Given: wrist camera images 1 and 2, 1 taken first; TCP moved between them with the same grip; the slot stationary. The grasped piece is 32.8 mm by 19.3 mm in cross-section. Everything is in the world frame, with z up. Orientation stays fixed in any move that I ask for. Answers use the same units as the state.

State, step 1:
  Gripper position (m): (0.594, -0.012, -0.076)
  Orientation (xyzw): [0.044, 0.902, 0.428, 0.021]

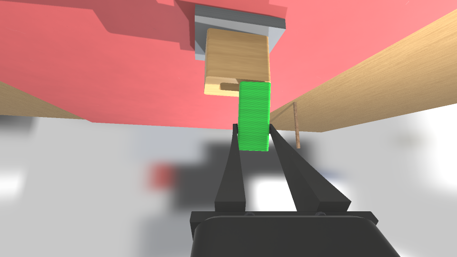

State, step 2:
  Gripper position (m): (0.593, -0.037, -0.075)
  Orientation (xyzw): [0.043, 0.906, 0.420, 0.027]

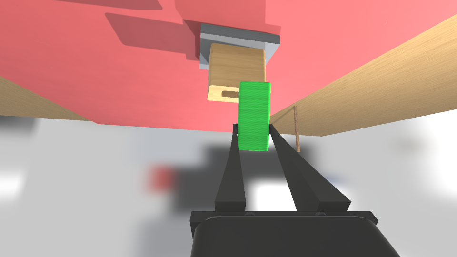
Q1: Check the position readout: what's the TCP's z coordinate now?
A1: -0.075 m

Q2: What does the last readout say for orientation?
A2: [0.043, 0.906, 0.420, 0.027]
